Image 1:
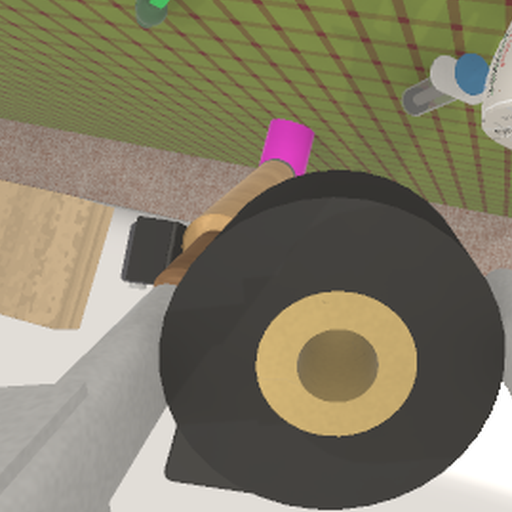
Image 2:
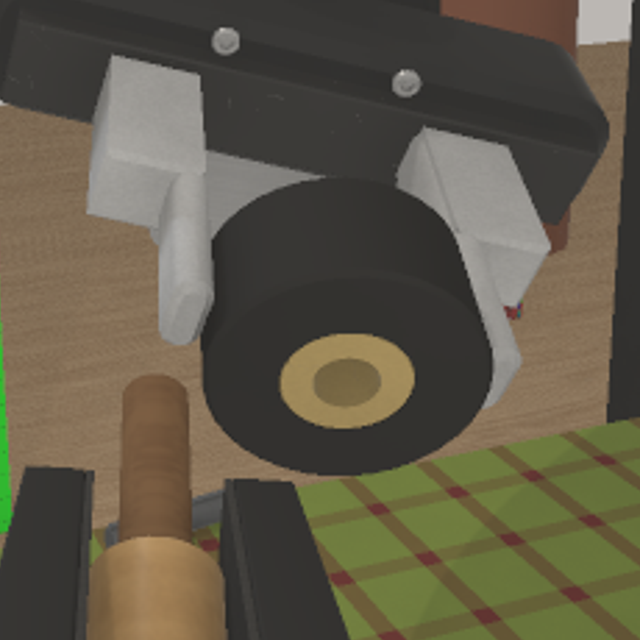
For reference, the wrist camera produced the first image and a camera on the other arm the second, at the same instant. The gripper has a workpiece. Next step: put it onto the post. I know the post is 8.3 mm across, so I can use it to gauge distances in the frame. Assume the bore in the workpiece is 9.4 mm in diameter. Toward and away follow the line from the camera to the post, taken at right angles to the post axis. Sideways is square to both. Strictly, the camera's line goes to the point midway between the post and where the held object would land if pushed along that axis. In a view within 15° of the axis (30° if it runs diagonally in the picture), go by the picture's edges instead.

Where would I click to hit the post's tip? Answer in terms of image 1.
(176, 293)
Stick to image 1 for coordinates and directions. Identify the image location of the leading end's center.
(341, 299)
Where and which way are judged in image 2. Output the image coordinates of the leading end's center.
(346, 383)
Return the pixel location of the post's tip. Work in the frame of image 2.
(155, 391)
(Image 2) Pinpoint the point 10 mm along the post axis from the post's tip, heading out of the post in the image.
(155, 336)
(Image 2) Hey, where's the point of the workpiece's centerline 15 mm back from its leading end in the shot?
(334, 308)
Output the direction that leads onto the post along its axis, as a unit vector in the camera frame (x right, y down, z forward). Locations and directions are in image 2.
[-0.05, 0.54, -0.84]
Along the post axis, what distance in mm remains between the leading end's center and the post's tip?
11 mm
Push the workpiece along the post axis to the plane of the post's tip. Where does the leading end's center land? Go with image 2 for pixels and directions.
(357, 443)
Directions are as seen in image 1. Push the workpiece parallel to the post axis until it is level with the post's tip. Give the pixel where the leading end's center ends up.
(342, 275)
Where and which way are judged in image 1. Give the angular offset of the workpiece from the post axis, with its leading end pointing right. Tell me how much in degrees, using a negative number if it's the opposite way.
-0.3
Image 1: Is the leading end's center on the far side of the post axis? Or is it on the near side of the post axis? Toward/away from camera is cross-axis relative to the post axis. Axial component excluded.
Near side
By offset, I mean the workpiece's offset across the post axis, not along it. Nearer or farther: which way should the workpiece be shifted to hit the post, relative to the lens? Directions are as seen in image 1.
Farther
